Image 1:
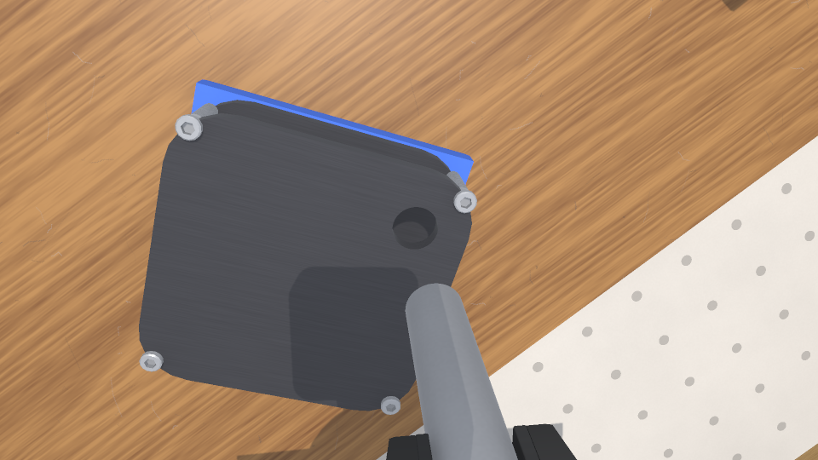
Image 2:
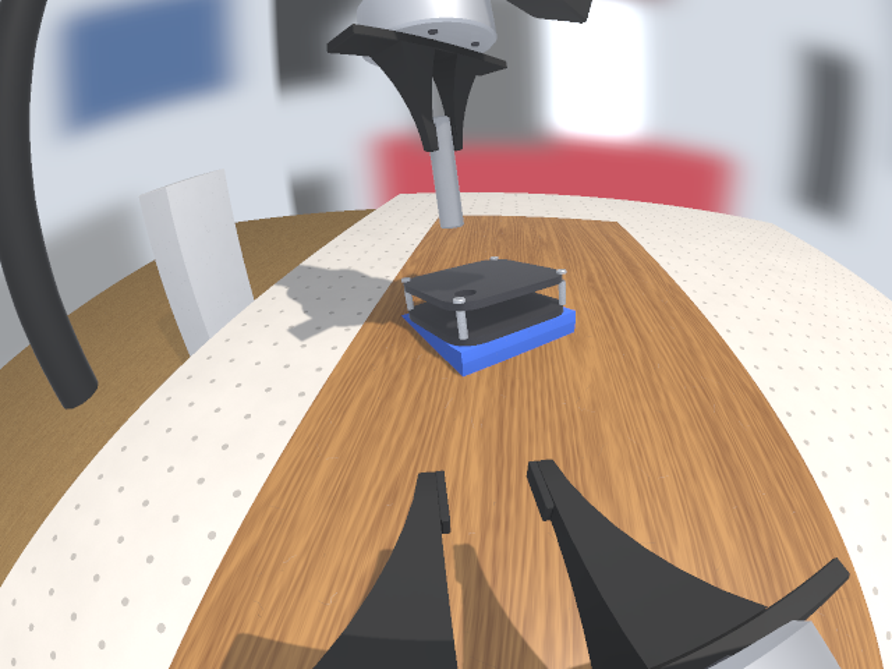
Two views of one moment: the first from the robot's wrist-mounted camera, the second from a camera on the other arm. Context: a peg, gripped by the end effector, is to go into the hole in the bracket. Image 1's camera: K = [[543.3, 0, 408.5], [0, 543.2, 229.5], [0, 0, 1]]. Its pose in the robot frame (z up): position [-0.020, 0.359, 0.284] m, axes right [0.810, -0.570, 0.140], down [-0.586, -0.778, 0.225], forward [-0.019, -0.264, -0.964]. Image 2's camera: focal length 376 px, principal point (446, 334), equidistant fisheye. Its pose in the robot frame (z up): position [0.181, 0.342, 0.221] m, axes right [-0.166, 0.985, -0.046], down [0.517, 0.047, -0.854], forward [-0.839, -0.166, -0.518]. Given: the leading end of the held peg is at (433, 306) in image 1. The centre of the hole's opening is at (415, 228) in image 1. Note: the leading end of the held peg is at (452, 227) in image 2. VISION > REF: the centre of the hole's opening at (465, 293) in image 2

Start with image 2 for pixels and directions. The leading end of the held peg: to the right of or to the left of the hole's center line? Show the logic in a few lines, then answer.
Tip at (452, 227), hole at (465, 293)
Gap along the axis ≈ 39.8 mm
Pushed straight in, it lands at (460, 292)
Its miss has a component of 4.4 px left
Scale that way ≈ 1.67 px/mm
Offset = 4.4 / 1.67 = 2.6 mm
So: Left
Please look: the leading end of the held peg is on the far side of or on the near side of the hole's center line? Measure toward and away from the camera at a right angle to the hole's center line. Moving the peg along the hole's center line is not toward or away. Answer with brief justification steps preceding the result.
Image 2: tip at (452, 227), hole at (465, 293)
Image 1: tip at (433, 306), hole at (415, 228)
Let g be the gap along the axis, d the offset away from image 2's camera, and s the offset to the right in image 2
s ≈ -2.6 mm
In image 2 it looks 38.8 mm out along the axis: 0.96 g + 0.28 d = 38.8
In image 1 it looks -0.4 mm across the axis (right is positive): -0.86 d - 0.5 s = -0.4
Solving: g = 39.8 mm, d = 2.0 mm
So: Far side
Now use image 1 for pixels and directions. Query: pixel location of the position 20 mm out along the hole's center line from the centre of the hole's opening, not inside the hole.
(422, 257)
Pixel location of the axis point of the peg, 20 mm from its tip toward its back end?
(446, 357)
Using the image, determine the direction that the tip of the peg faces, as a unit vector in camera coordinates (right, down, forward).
[-0.09, -0.39, 0.92]
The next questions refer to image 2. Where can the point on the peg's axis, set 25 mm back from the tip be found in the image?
(446, 184)
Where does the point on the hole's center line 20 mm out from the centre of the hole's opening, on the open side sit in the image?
(461, 260)
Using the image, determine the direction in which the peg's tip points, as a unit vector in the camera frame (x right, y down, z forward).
[0.13, 0.92, 0.37]
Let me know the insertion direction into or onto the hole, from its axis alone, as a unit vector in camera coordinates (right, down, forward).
[0.13, 0.92, 0.37]
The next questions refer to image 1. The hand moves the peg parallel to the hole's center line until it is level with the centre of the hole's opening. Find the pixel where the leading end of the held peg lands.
(416, 238)
